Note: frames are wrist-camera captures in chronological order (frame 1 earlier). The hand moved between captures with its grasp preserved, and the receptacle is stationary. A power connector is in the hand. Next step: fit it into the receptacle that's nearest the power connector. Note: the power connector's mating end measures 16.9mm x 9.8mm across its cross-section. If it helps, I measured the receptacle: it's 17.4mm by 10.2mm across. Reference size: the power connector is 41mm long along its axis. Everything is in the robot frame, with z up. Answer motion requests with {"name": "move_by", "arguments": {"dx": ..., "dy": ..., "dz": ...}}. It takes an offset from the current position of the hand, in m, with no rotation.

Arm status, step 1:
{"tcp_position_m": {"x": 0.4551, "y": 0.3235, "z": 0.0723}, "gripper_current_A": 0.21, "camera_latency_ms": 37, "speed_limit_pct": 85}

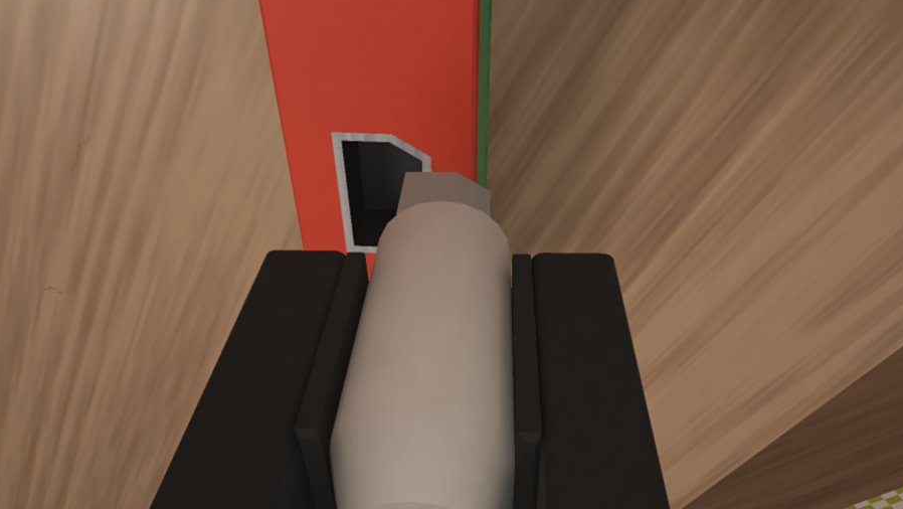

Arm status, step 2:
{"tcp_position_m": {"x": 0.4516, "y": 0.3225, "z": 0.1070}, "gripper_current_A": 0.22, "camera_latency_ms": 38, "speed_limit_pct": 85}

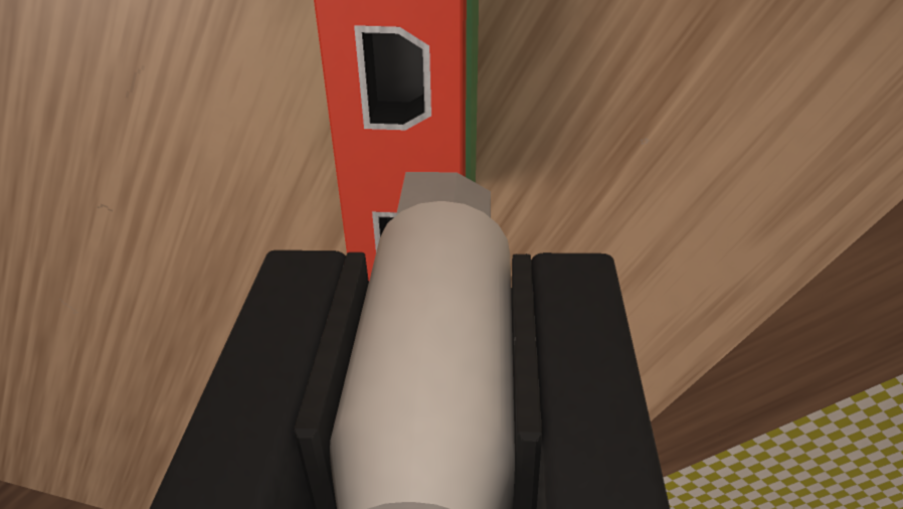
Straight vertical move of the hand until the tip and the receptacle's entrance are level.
{"name": "move_by", "arguments": {"dx": 0.0000, "dy": 0.0000, "dz": -0.0436}}
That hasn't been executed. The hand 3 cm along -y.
{"name": "move_by", "arguments": {"dx": 0.0000, "dy": -0.0300, "dz": 0.0000}}
